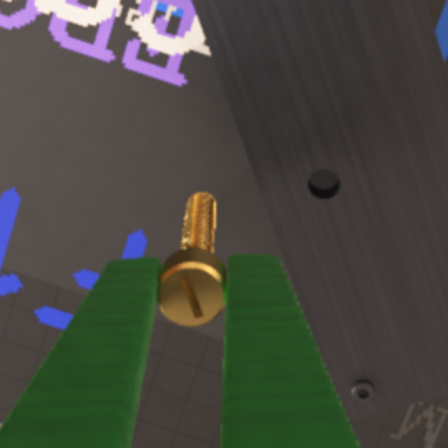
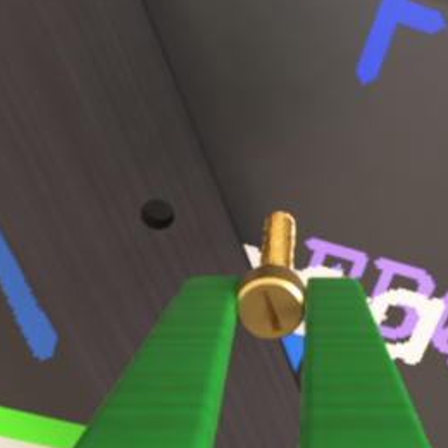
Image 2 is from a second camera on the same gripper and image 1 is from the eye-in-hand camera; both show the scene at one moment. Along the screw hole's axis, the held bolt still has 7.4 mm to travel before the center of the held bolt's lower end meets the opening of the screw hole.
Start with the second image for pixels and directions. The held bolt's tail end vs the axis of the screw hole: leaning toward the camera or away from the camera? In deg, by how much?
Away, 1 deg

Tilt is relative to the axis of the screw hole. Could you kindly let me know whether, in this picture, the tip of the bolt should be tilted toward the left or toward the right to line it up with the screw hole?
The tip should be tilted toward the left.

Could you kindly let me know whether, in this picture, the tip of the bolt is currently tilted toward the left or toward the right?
The tip is tilted toward the right.

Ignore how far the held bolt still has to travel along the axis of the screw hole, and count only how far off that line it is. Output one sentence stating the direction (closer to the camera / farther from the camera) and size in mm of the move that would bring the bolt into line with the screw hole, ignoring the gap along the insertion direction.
Move it 3 mm farther from the camera.

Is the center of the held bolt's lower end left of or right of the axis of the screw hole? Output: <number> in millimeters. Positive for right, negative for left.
20

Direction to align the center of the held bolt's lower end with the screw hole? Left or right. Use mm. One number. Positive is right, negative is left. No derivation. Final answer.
-20

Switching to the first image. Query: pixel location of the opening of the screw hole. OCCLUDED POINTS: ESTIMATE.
(323, 184)

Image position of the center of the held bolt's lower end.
(201, 205)

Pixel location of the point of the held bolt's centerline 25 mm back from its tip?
(192, 283)

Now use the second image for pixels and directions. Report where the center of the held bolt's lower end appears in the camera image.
(280, 225)

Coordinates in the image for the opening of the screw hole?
(157, 214)

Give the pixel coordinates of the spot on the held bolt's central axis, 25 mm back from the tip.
(271, 298)

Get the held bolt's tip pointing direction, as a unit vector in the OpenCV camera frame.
[0.00, -0.47, 0.88]

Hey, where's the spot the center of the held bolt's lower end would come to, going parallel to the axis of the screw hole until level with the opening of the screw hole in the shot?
(278, 208)

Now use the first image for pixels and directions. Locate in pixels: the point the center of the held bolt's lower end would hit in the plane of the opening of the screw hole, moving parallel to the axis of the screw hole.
(206, 187)
